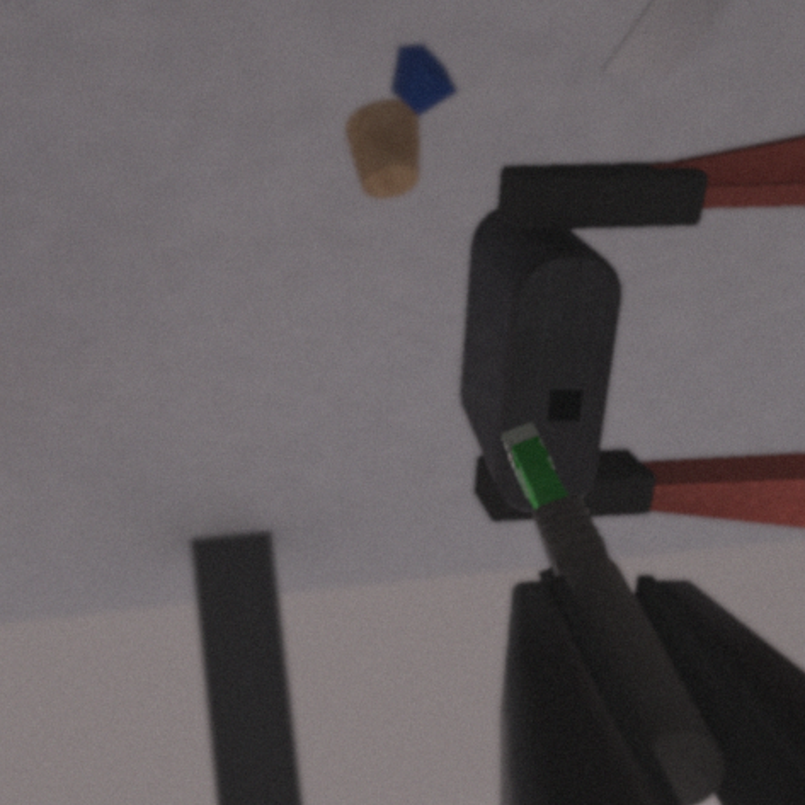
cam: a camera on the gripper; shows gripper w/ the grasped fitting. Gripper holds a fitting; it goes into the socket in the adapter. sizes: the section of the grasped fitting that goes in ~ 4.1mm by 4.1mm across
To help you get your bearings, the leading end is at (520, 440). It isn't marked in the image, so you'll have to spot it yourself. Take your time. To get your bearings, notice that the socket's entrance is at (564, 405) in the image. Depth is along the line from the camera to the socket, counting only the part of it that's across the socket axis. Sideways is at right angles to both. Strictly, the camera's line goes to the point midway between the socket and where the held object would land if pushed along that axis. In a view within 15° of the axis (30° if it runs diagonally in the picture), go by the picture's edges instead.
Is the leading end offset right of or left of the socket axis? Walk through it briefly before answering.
Leading end at (520, 440), socket at (564, 405)
Gap along the axis ≈ 13.4 mm
Pushed straight in, it lands at (502, 406)
Its miss has a component of 54.1 px left
Scale that way ≈ 7.41 px/mm
Offset = 54.1 / 7.41 = 7.3 mm
Final answer: Left

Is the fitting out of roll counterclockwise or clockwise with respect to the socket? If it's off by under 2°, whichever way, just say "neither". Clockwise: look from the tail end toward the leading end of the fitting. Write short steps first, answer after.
Across its leading end, its midline runs from (507, 445) to (533, 435)
Matched to the socket, that would run from (506, 440) to (534, 440)
So it's rolled about 23° counterclockwise
Final answer: Counterclockwise

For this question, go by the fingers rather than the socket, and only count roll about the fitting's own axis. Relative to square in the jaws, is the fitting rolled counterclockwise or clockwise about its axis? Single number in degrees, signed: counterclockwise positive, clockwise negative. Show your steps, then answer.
Across its leading end, its midline runs from (507, 445) to (533, 435)
Square in the fingers, that would run from (506, 440) to (534, 440)
So it's rolled about 23° counterclockwise
Final answer: 23

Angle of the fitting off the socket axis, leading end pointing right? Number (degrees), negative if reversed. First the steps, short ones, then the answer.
Leading end at (520, 440)
50 mm back along its center line: (616, 640)
If it were straight, that would be at (625, 640)
The difference has a component of 7.8 px left
At about 11.41 px/mm, that's 7.8 / 11.41 = 0.7 mm
Its tail end leans asin(0.7 / 50) = 1° that way, so its leading end points right
Final answer: 1
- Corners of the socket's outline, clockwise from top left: (550, 389), (583, 389), (579, 420), (546, 421)
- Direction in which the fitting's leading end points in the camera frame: [0.02, -0.50, 0.87]
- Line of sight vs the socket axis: 24°
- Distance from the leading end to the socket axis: 8.8 mm
